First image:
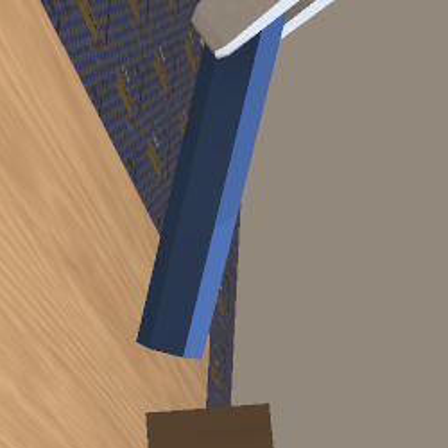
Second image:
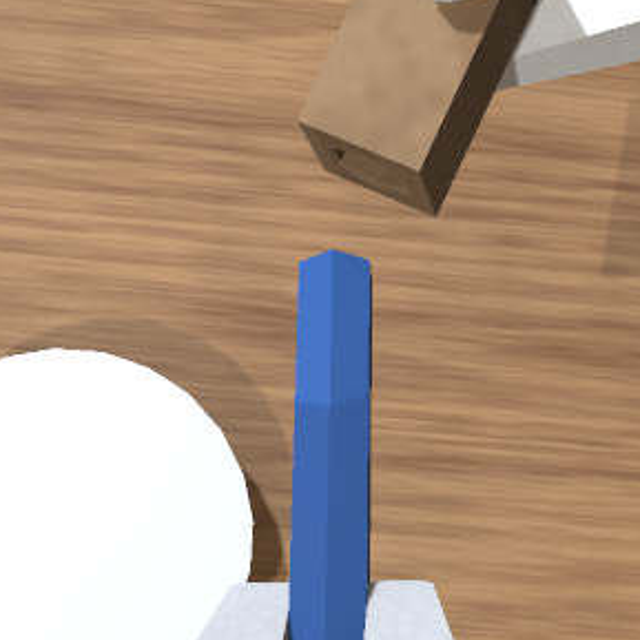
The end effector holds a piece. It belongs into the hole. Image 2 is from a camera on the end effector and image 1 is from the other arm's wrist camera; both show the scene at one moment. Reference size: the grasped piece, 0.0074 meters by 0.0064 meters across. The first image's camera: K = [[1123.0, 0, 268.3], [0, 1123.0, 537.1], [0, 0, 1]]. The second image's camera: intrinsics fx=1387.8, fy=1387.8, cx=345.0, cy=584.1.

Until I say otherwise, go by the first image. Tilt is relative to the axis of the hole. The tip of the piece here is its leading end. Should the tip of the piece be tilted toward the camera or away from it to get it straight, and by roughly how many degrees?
Toward the camera, 28°

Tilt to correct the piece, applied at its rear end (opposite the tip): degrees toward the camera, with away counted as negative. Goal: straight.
-28°

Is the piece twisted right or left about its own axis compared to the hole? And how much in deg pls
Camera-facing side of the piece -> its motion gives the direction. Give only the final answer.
left, 1 degree

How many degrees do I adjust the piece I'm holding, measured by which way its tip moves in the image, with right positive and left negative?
18°

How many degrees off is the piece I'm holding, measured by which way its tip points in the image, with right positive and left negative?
-18°

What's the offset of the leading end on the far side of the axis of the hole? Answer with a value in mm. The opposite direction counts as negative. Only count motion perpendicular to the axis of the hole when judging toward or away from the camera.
0

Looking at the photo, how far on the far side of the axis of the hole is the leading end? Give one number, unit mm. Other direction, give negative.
0
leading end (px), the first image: (169, 350)
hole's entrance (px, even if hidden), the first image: (208, 425)
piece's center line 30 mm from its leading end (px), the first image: (237, 63)
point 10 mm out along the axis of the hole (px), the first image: (200, 338)
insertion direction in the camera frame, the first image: [0.10, 0.97, -0.21]
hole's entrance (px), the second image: (369, 171)
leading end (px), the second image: (336, 272)
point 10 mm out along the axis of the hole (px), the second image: (321, 274)
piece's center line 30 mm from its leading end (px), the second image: (330, 580)
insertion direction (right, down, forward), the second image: [0.42, -0.90, -0.04]
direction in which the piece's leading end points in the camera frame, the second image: [0.01, -0.93, 0.36]
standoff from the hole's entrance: 9 mm
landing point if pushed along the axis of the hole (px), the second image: (376, 184)
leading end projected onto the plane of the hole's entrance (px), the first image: (175, 427)
